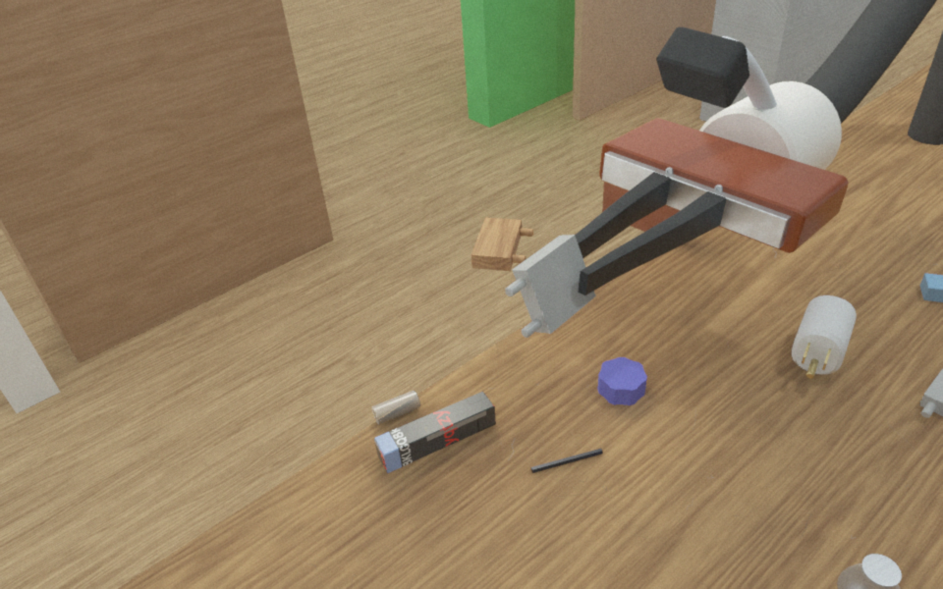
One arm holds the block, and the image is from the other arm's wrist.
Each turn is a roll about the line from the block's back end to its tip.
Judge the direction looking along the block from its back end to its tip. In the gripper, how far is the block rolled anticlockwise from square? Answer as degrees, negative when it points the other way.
-25
